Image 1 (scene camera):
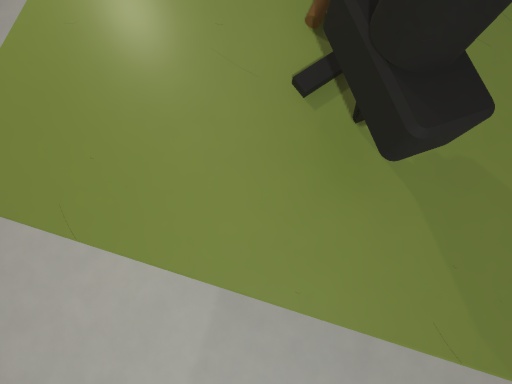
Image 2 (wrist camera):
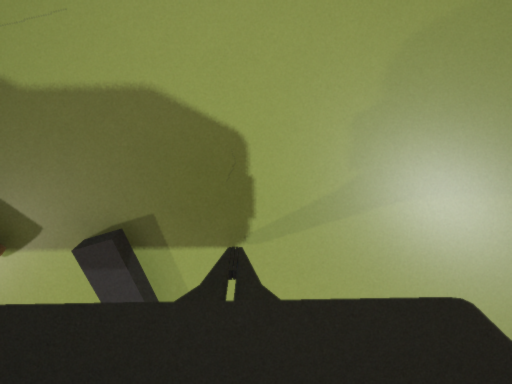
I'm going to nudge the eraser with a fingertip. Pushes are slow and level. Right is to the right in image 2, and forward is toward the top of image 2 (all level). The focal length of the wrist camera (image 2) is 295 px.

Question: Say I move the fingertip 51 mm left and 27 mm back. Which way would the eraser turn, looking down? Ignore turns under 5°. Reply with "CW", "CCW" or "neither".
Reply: CW

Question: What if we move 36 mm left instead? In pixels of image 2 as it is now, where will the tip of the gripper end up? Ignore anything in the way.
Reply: (159, 250)

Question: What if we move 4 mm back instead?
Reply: (235, 257)

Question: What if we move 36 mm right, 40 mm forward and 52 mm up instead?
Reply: (354, 216)
